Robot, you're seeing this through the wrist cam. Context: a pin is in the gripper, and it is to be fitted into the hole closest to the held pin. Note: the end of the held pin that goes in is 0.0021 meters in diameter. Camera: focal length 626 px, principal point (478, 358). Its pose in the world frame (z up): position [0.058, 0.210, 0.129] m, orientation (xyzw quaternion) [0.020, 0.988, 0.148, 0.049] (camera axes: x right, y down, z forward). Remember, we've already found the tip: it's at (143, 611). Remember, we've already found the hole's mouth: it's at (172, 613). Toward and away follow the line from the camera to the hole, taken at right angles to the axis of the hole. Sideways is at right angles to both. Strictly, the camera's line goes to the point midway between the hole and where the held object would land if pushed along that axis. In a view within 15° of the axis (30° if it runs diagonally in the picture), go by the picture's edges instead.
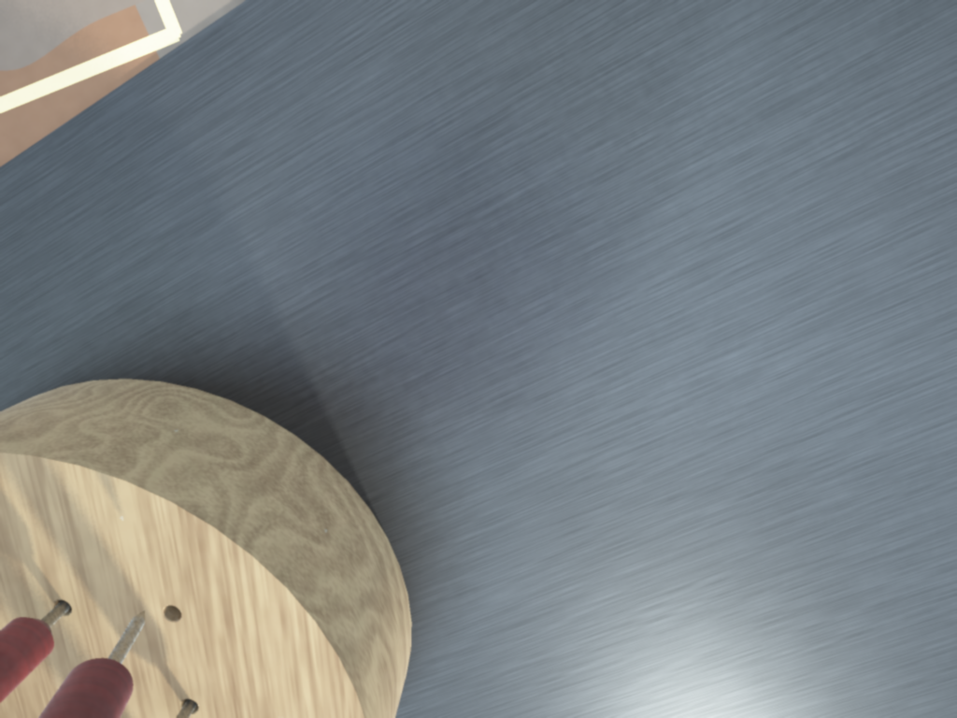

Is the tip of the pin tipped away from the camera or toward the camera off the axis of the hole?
Away
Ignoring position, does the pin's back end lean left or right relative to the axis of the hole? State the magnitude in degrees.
Right, 6°
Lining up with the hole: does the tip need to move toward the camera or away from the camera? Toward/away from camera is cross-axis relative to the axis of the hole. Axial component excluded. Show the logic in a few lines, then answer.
Tip at (143, 611), hole at (172, 613)
Gap along the axis ≈ 6.8 mm
Pushed straight in, it lands at (166, 586)
Its miss has a component of 19.2 px toward the camera
Scale that way ≈ 4.32 px/mm
Offset = 19.2 / 4.32 = 4.4 mm
=> Away
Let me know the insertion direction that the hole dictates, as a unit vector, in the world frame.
[0.00, 0.00, -1.00]
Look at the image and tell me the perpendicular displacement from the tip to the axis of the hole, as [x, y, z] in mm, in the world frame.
[0.2, 5.9, 0.0]
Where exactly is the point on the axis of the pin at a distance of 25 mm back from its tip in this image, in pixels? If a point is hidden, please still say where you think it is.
(87, 706)
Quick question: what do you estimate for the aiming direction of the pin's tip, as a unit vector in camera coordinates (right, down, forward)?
[-0.22, -0.11, 0.97]
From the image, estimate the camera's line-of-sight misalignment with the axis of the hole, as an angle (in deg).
48°
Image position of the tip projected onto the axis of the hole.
(150, 640)
